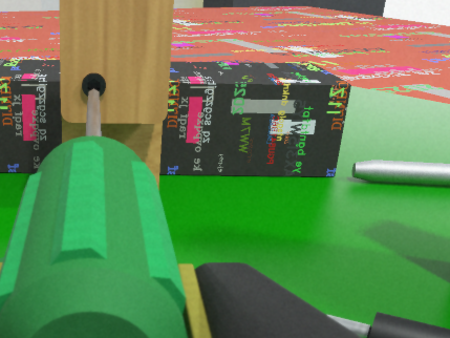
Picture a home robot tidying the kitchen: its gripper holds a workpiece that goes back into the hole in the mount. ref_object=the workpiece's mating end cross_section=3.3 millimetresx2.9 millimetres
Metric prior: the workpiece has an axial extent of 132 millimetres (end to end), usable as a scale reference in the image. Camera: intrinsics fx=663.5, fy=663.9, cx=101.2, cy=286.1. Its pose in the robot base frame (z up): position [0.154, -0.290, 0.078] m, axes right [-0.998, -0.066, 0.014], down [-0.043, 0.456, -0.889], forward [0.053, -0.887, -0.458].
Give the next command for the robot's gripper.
It's lined up and straight, so slide it straight in.
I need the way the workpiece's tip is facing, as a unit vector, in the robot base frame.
[0.07, -1.00, 0.00]
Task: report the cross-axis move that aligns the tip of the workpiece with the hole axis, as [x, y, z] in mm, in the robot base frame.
[0.0, 0.0, 0.2]
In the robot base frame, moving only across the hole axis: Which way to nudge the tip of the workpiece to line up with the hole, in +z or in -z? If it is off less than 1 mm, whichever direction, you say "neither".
neither
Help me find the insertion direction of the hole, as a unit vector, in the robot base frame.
[0.07, -1.00, 0.00]
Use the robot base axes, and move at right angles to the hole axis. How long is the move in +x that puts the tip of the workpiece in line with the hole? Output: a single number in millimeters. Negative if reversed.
0.0
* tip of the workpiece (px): [93, 94]
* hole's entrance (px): [93, 86]
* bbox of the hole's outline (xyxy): [87, 79, 100, 92]
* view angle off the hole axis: 10°
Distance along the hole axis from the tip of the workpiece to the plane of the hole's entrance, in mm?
Unclear when looking along the axis: probably 7 to 28 mm. A look from the side would help.
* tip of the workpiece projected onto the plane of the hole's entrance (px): [93, 86]
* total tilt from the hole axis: 0°
